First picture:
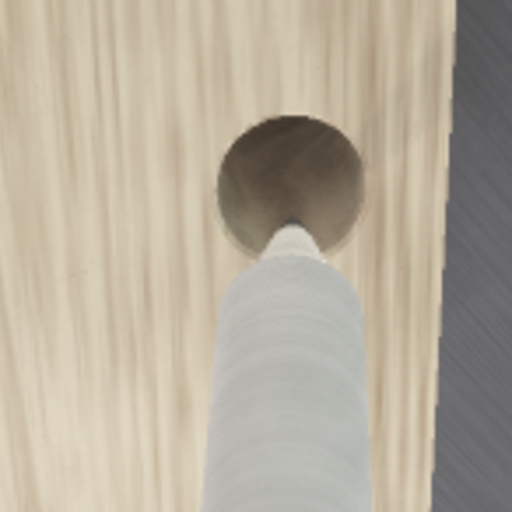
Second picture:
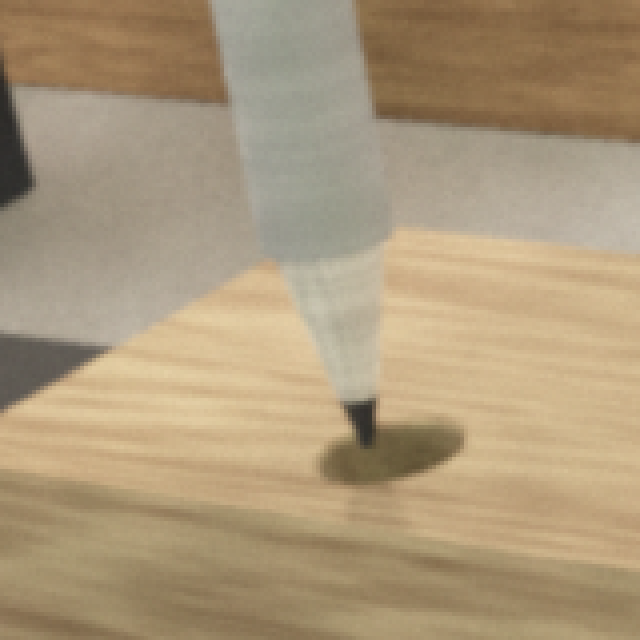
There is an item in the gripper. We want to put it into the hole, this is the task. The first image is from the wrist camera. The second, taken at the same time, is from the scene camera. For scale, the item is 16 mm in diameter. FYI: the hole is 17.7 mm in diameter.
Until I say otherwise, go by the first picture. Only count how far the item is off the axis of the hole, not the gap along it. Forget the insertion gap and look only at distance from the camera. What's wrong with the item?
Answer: Too far from the camera.
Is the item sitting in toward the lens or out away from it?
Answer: out
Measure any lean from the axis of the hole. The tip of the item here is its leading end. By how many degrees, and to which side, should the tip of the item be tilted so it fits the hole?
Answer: 3° to the left
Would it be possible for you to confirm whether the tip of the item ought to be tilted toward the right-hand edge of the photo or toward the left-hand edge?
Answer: It ought to be tilted toward the left-hand edge.
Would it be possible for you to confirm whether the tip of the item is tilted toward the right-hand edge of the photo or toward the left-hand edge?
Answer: It is tilted toward the right-hand edge.
